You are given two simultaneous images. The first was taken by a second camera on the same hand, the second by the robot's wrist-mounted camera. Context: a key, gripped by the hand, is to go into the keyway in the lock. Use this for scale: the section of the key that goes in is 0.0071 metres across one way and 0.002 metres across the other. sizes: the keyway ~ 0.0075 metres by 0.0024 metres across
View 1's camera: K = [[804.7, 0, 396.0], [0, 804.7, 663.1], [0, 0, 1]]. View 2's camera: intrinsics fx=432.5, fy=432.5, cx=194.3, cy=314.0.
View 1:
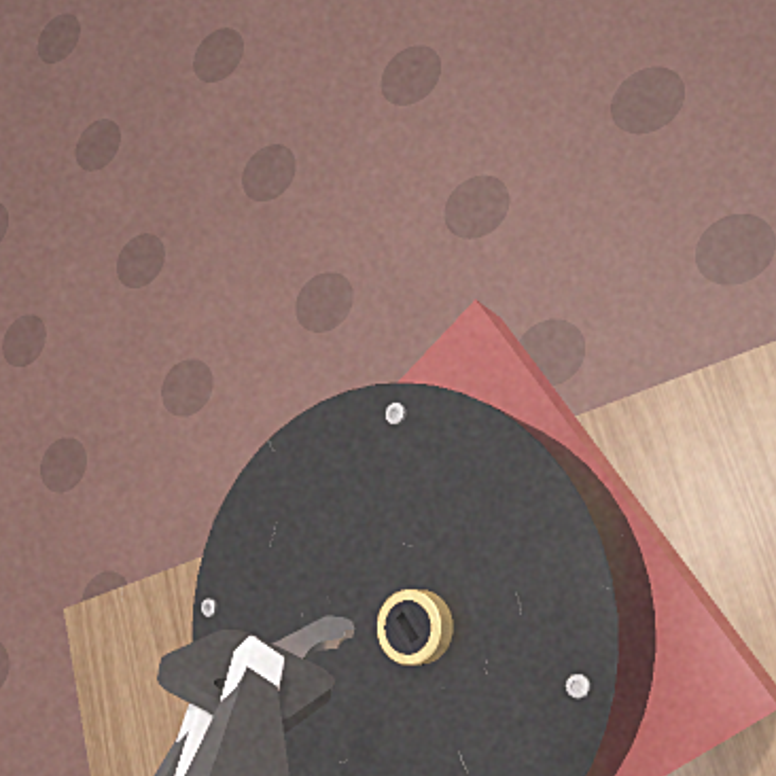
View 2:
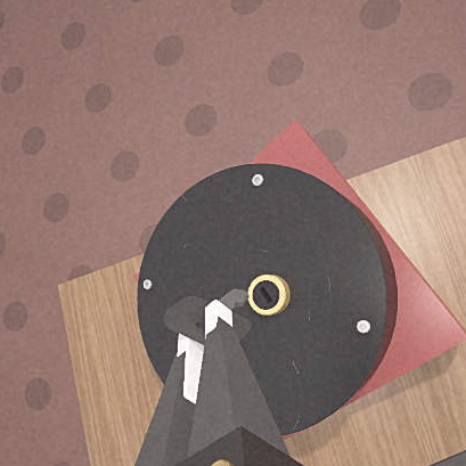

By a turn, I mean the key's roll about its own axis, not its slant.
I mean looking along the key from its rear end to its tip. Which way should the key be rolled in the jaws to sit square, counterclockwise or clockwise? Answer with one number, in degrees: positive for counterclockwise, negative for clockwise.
-28.9
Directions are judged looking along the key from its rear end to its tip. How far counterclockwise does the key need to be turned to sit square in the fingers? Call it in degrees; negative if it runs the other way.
-28.9
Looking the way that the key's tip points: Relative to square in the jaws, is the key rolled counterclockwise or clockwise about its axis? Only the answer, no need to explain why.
counterclockwise
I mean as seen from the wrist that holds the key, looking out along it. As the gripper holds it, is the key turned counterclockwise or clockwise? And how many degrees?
counterclockwise, 28.9 degrees
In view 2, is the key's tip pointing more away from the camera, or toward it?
away
